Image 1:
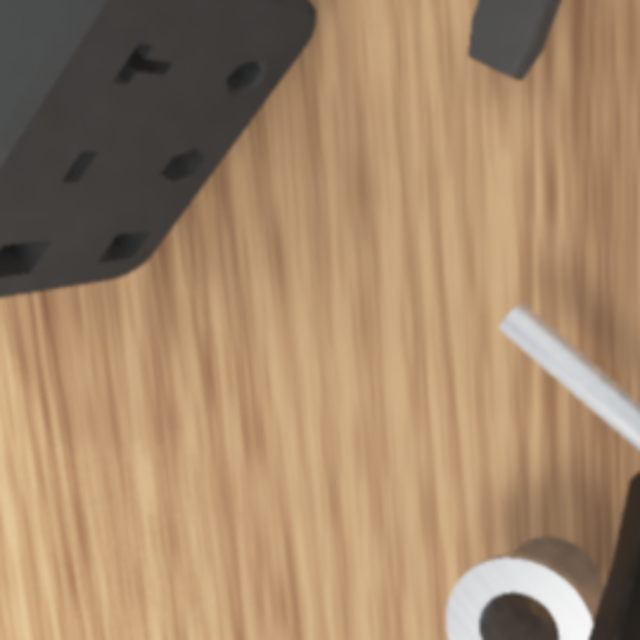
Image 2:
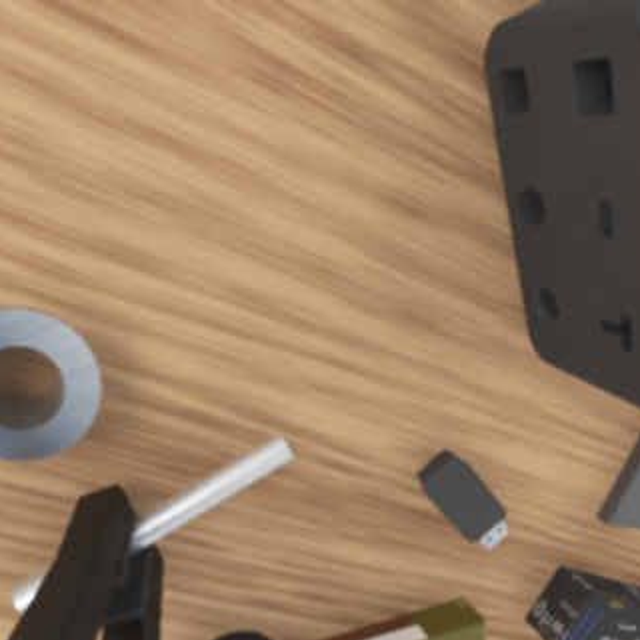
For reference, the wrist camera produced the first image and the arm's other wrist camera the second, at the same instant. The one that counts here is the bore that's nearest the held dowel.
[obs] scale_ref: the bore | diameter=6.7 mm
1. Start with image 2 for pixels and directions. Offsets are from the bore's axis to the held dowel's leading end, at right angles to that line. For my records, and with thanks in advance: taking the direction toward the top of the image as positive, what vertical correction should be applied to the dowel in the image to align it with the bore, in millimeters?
+2.4 mm
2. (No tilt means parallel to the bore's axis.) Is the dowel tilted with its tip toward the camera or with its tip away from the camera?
It's tilted 3° with its tip toward the camera.
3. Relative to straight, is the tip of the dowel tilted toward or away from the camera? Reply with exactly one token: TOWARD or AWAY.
TOWARD
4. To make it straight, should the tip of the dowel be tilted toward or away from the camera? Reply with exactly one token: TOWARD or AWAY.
AWAY
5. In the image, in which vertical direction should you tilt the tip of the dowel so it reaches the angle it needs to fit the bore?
Down
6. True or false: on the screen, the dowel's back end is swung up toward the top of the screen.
False
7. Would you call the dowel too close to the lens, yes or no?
No
